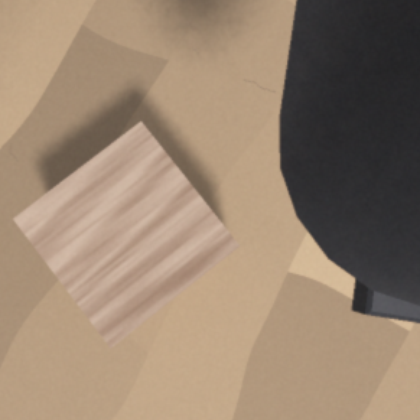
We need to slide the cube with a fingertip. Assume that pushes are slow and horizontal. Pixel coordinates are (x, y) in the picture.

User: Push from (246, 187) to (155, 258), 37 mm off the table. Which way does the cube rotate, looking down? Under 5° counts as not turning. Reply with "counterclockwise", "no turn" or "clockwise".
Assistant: clockwise

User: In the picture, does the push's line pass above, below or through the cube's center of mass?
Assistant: Below it

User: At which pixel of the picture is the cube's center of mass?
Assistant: (136, 236)

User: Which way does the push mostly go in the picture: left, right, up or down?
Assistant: left
